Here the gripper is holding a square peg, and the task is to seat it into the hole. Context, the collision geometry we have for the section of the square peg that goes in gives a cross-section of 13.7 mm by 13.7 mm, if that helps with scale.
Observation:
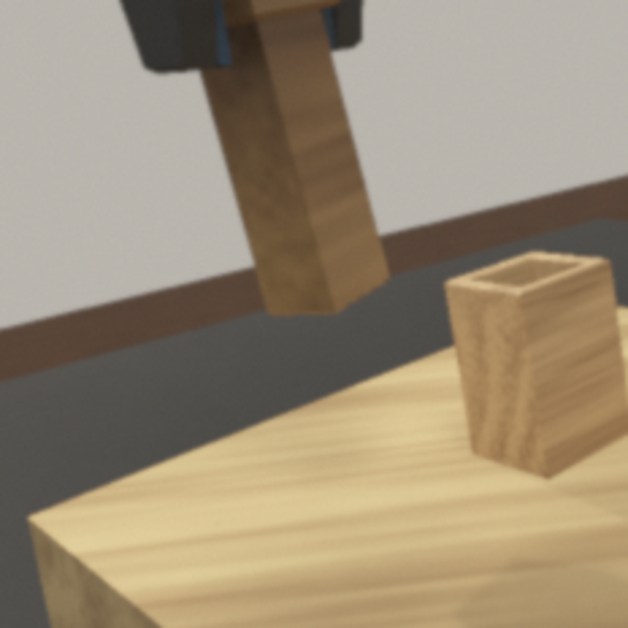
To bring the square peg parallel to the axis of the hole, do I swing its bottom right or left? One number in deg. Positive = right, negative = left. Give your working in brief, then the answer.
Bottom at (331, 298)
30 mm back along its center line: (282, 118)
If it were straight, that would be at (299, 114)
The difference has a component of 16.5 px left
At about 6.7 px/mm, that's 16.5 / 6.7 = 2.5 mm
Its rear end leans asin(2.5 / 30) = 5° that way, so its bottom points right
=> -5
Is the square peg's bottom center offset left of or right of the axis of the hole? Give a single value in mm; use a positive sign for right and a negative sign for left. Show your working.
Bottom at (331, 298), hole at (527, 270)
Gap along the axis ≈ 1.9 mm
Pushed straight in, it lands at (333, 310)
Its miss has a component of 198.0 px left
Scale that way ≈ 6.17 px/mm
Offset = 198.0 / 6.17 = 32.1 mm
=> -32.1
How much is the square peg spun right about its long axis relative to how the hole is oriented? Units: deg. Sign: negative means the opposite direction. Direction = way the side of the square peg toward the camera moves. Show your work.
Across its bottom, its midline runs from (301, 299) to (361, 297)
Matched to the hole, that would run from (311, 294) to (351, 302)
So it's rolled about 19° right
=> 19
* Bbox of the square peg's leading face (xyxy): [274, 282, 385, 315]
